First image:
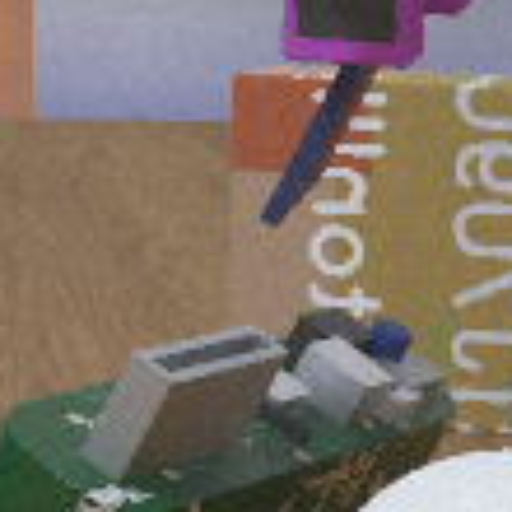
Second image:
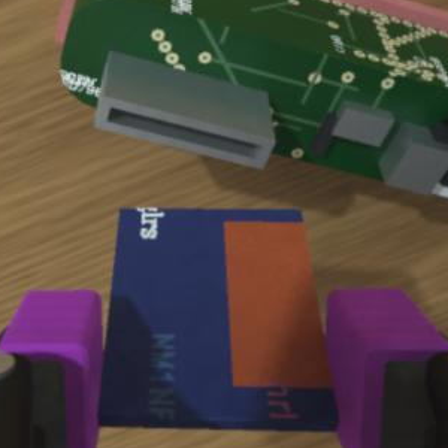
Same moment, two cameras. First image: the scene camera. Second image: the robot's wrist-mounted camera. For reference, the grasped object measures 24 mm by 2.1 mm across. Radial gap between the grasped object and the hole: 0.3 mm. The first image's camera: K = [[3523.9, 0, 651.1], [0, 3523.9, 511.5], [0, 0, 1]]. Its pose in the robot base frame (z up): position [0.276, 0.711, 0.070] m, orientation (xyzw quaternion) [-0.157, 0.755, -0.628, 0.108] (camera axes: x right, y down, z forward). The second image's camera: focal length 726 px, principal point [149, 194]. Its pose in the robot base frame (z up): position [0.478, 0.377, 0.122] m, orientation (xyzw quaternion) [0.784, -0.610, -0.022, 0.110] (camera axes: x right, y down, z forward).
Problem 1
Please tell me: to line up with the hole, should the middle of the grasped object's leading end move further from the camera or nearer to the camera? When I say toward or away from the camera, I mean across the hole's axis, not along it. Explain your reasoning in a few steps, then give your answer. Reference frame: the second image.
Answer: The second image: leading end at [209, 213], hole at [185, 133]
The first image: leading end at [290, 197], hole at [213, 352]
Let g be the gap along the axis, d the offset away from the second image's camera, and s the offset to the right in the second image
s ≈ 3.3 mm
In the second image it looks 10.7 mm out along the axis: 0.58 g + 0.82 d - 0.02 s = 10.7
In the first image it looks 19.6 mm out along the axis: 0.93 g - 0.02 d + 0.36 s = 19.6
Solving: g = 19.8 mm, d = -0.9 mm
Answer: Further
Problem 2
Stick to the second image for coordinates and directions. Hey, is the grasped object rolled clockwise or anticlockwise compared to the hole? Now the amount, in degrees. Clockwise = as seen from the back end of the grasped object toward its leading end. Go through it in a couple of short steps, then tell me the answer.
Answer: Across its leading end, its midline runs from [120, 212] to [300, 214]
Matched to the hole, that would run from [123, 192] to [293, 233]
So it's rolled about 17° anticlockwise
Answer: 17 degrees anticlockwise
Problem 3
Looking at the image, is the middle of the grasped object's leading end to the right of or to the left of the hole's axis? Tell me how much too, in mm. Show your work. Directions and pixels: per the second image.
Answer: Leading end at [209, 213], hole at [185, 133]
Gap along the axis ≈ 19.7 mm
Pushed straight in, it lands at [206, 128]
Its miss has a component of 21.4 px to the right
Scale that way ≈ 6.46 px/mm
Offset = 21.4 / 6.46 = 3.3 mm
Answer: 3.3 mm right
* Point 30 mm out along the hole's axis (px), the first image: [333, 132]
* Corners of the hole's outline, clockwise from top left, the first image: [150, 359], [255, 333], [273, 346], [169, 372]
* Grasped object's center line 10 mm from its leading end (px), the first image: [330, 123]
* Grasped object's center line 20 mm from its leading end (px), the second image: [213, 330]
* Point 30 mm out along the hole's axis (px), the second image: [185, 274]
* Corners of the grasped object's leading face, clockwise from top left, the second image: [119, 207], [301, 208], [299, 220], [120, 218]
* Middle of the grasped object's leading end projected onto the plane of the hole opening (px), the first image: [213, 340]
